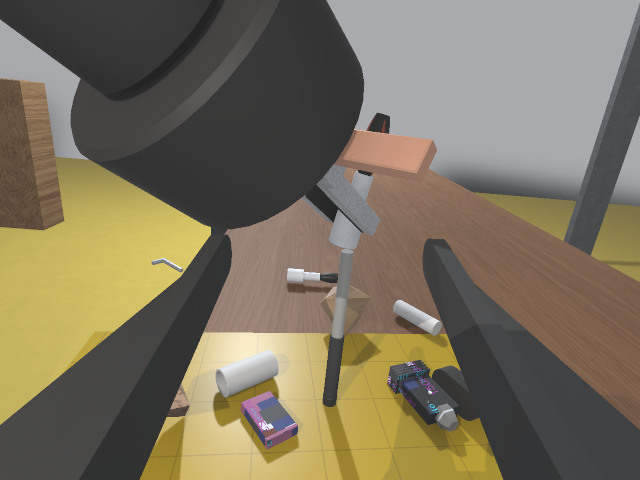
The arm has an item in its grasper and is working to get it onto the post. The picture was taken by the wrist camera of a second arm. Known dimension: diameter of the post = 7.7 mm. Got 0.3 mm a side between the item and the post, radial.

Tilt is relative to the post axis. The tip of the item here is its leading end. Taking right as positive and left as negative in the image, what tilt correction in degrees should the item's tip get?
11°

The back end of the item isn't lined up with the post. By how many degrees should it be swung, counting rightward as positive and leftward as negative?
-11°

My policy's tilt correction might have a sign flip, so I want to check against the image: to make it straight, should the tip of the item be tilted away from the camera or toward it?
The tip should be tilted away from the camera.

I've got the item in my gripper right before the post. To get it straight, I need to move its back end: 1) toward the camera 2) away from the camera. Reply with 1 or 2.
1

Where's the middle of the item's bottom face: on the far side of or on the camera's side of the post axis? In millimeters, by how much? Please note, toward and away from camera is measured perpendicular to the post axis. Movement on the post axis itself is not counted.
25.5 mm to the camera's side

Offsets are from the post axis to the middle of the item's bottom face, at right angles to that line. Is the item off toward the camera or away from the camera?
toward the camera
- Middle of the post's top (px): [347, 251]
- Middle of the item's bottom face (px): [342, 243]
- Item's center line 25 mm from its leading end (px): [356, 199]
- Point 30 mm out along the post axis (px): [353, 203]
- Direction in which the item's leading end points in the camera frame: [-0.28, 0.92, 0.27]
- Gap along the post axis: 13.4 mm
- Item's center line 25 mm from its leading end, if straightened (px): [347, 198]
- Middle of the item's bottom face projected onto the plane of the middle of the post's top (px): [339, 266]
